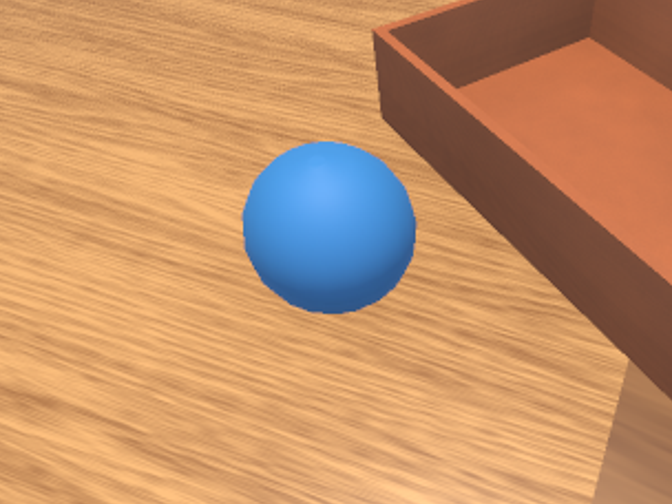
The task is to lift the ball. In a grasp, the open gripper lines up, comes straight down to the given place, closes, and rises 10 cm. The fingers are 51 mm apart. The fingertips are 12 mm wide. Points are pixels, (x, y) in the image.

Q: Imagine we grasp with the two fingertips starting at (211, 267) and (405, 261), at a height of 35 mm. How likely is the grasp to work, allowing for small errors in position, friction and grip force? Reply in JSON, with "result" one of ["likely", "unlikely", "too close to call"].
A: {"result": "unlikely"}
